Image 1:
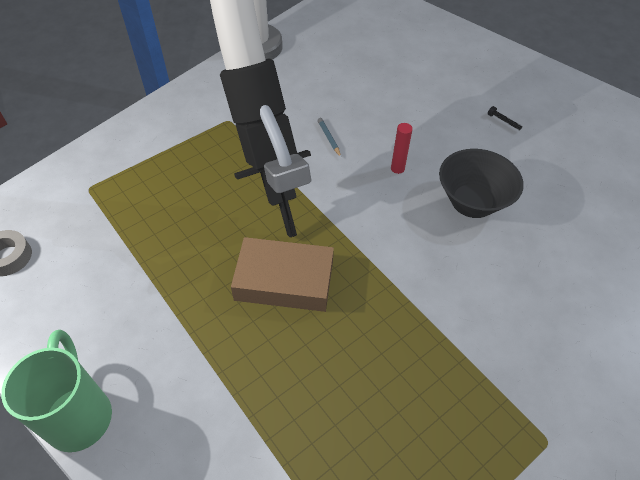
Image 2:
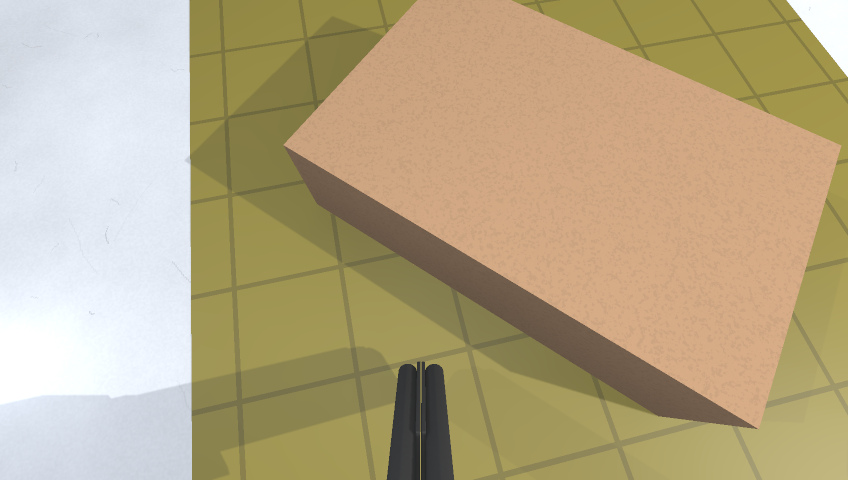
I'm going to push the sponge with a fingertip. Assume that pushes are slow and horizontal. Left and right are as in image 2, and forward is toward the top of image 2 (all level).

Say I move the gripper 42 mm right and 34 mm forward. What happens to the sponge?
It slides, and turns counterclockwise by about 20° (seen from above).

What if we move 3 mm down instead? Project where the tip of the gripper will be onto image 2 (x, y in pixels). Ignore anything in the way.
[420, 385]
